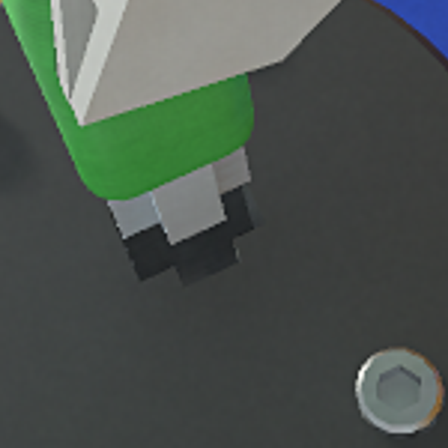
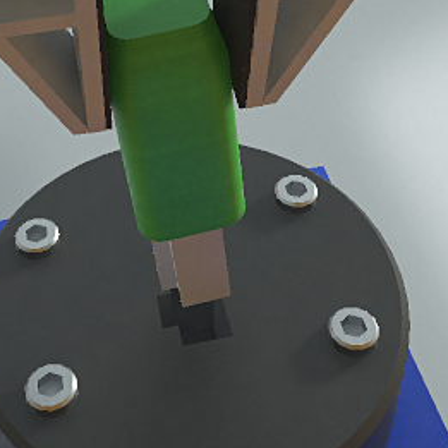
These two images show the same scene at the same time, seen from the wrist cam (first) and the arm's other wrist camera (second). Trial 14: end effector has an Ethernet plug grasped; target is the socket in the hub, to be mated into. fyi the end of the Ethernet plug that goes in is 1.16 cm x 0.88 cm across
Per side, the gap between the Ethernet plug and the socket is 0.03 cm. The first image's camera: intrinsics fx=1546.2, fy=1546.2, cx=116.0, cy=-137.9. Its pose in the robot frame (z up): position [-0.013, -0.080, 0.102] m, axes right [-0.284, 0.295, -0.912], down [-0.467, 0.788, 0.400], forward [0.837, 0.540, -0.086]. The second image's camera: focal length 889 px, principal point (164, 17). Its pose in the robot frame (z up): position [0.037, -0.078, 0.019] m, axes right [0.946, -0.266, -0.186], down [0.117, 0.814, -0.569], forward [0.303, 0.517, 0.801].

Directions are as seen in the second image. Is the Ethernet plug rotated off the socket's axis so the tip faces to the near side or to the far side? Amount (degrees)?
Far side, 1.5°
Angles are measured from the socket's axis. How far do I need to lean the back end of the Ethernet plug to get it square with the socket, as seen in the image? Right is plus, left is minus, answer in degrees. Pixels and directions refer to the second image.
5.0°
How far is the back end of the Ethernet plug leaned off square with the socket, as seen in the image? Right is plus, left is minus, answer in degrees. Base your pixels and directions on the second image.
-5.0°
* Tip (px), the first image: (172, 176)
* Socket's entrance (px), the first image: (187, 218)
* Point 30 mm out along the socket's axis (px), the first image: (123, 44)
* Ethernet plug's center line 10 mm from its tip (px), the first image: (156, 128)
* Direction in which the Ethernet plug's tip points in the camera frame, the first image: [0.15, 0.54, 0.82]
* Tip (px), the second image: (197, 267)
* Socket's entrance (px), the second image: (198, 304)
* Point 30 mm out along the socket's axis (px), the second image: (194, 154)
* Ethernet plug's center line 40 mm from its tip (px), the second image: (160, 45)
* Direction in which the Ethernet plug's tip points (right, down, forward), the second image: [0.13, 0.79, 0.60]
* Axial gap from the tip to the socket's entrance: 8 mm
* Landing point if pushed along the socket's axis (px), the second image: (198, 304)
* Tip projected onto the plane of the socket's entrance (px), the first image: (187, 218)
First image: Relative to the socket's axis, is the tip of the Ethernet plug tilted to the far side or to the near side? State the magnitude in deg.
Far side, 5.1°
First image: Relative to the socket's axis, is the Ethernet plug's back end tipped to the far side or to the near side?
Near side
